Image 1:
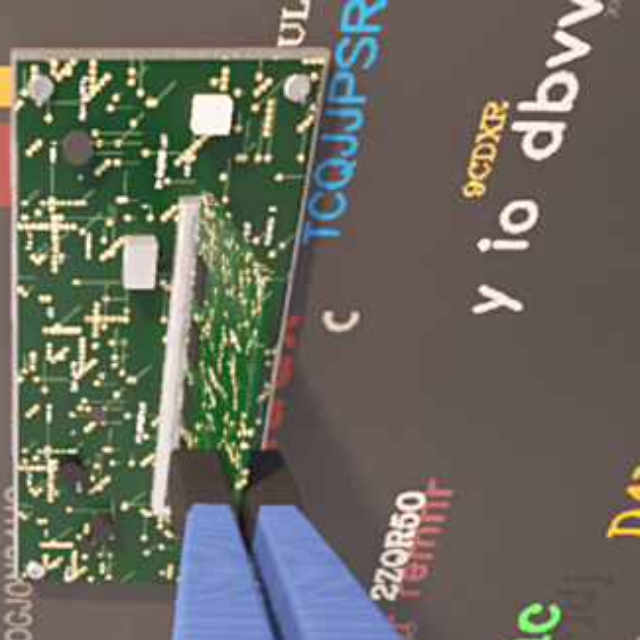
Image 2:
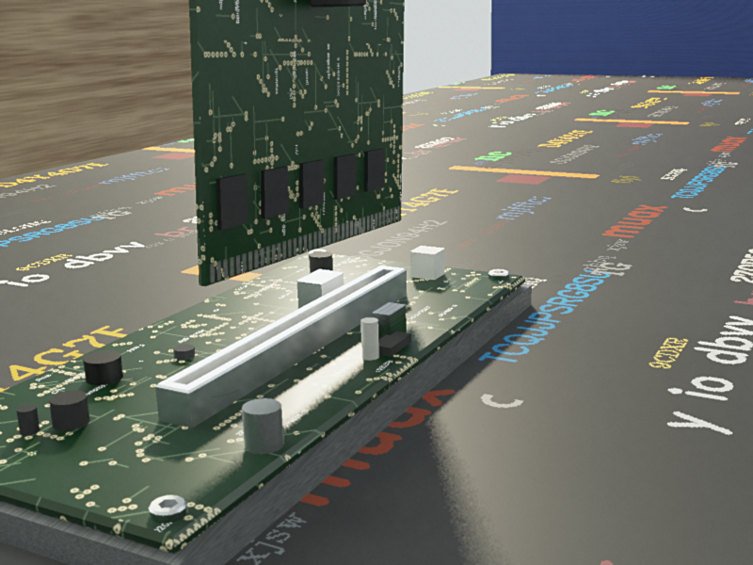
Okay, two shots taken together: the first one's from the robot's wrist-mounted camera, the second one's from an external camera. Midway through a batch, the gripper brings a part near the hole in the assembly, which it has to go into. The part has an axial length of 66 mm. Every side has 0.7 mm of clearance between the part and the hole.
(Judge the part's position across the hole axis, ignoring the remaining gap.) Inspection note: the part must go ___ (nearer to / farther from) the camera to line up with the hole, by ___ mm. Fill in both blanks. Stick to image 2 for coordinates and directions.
Nearer to, 8.6 mm
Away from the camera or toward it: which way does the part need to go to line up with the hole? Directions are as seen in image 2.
toward
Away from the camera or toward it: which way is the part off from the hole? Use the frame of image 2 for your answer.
away
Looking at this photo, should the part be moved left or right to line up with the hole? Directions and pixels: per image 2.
It should be moved left.
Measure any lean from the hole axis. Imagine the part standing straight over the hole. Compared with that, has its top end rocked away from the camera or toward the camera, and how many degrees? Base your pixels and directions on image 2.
Away from the camera, 2.5 degrees.
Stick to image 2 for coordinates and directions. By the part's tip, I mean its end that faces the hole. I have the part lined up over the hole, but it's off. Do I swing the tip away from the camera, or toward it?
Away from the camera.
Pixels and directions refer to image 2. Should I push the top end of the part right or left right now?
Left
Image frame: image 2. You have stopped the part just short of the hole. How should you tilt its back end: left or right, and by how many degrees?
Left, 2.2°
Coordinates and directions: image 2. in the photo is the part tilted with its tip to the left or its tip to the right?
left
